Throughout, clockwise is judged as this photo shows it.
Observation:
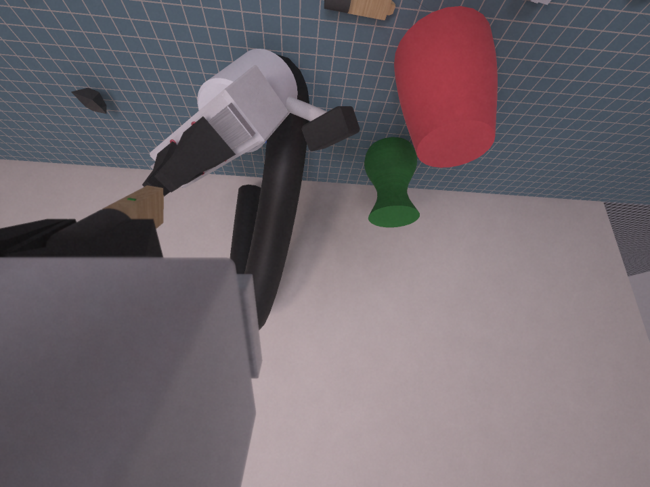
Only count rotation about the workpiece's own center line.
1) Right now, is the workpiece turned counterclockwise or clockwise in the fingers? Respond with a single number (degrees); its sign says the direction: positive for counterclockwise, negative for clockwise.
-11

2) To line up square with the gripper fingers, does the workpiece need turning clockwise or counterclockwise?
counterclockwise
